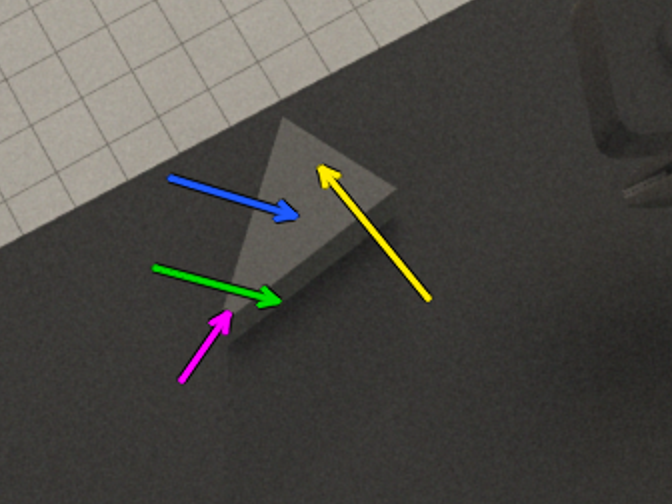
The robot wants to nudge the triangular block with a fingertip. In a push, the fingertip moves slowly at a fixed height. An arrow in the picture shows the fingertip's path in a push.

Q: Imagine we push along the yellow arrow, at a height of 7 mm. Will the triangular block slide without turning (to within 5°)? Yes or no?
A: No
